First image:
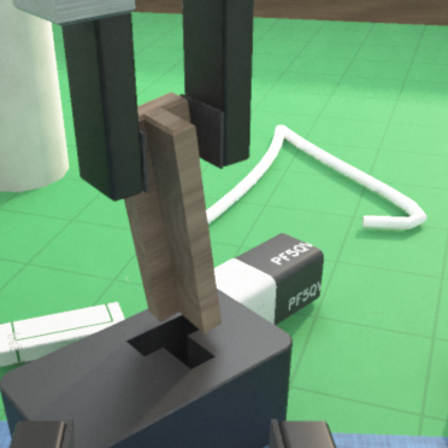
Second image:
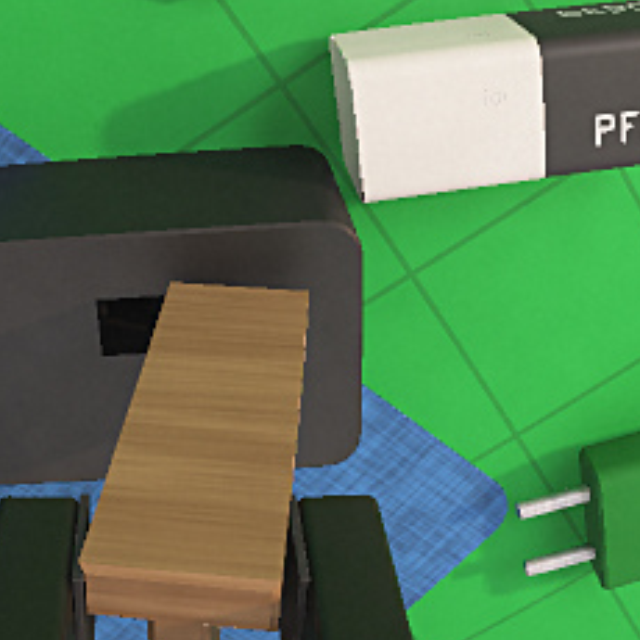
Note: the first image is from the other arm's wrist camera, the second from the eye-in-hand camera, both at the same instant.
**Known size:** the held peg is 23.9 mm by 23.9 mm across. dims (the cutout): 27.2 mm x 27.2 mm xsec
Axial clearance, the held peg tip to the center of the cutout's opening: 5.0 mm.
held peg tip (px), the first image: x=194, y=314
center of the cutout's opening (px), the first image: x=179, y=344
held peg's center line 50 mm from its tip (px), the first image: x=174, y=195
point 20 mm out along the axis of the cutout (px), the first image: x=177, y=297
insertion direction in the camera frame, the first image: [0.05, 0.81, 0.58]
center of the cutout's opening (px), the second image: x=177, y=361
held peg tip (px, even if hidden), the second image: x=238, y=345
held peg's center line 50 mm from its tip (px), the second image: x=204, y=517
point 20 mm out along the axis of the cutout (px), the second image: x=178, y=419
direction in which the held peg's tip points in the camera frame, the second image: [0.15, -0.48, 0.87]
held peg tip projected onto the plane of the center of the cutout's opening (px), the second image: x=236, y=331
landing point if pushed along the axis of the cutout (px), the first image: x=194, y=325
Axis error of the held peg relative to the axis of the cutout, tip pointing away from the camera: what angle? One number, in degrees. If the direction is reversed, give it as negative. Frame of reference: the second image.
-1
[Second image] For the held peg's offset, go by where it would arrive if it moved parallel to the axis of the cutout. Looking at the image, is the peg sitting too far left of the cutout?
No
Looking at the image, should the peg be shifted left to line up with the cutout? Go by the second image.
Yes
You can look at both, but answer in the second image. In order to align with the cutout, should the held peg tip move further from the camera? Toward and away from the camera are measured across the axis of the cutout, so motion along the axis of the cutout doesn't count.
yes
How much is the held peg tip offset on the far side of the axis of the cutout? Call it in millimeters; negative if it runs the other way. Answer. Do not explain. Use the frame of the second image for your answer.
-5.4
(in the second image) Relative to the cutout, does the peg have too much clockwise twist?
Yes.
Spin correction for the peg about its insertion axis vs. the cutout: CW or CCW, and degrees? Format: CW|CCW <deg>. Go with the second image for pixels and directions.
CCW 4
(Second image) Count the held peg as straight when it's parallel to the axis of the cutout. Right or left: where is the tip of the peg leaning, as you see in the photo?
right
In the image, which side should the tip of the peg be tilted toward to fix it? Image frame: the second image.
Left
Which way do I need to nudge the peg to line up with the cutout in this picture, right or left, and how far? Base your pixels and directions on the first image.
Left, 5.6 mm
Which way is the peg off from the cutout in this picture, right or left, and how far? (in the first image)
Right, 5.6 mm
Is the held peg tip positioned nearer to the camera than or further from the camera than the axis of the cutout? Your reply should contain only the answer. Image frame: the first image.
further
